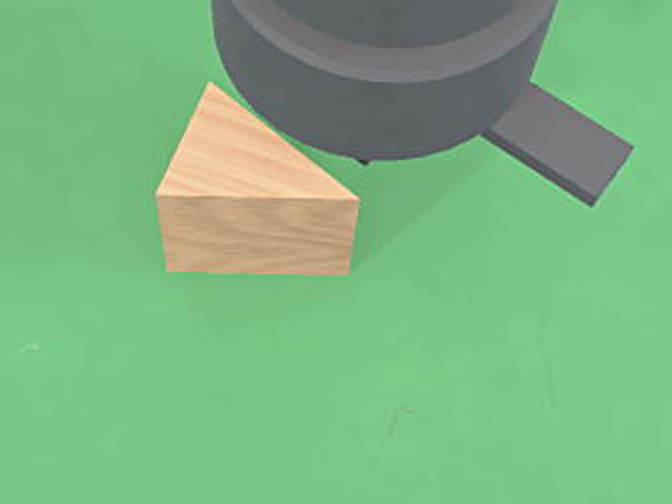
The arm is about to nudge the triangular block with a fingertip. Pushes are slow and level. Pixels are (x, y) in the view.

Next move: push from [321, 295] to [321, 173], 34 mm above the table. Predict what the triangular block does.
It slides, and turns counterclockwise by about 45° (seen from above).

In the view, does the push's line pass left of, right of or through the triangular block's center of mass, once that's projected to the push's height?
Right of it

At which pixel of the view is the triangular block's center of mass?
[242, 199]

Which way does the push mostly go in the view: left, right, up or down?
up
